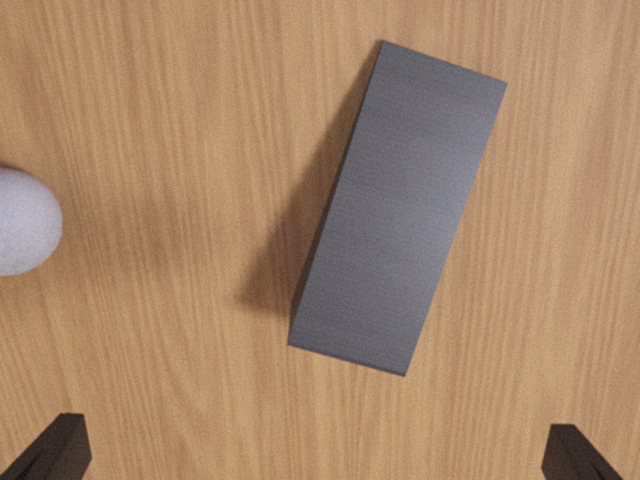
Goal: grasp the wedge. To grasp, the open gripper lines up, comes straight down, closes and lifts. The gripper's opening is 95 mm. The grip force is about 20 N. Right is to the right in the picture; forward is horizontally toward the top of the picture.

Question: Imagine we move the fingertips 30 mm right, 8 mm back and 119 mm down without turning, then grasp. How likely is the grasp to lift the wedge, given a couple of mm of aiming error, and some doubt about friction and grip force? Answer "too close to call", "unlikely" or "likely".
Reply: likely

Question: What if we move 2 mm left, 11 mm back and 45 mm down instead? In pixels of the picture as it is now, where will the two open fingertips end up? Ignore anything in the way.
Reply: [147, 353] and [479, 360]

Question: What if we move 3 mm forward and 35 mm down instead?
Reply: [136, 330] and [501, 338]

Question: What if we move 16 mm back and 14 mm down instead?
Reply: [121, 446] and [514, 455]
